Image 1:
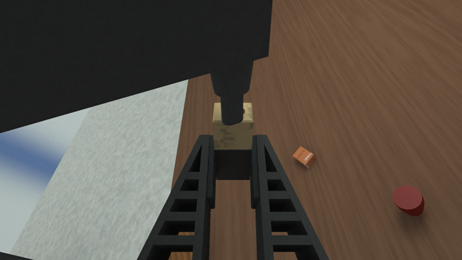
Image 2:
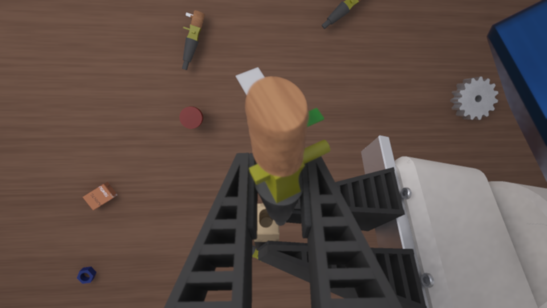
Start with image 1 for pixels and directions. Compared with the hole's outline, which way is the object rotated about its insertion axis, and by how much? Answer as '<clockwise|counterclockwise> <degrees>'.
counterclockwise 26

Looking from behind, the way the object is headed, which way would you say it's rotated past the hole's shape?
Counterclockwise.

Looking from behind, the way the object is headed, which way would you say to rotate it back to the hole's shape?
Clockwise.

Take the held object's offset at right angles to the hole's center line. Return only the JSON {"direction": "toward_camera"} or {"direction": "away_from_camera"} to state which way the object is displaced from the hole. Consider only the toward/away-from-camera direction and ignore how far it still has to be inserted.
{"direction": "toward_camera"}

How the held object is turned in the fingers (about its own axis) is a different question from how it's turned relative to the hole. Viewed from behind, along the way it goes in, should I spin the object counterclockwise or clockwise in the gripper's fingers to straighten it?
clockwise
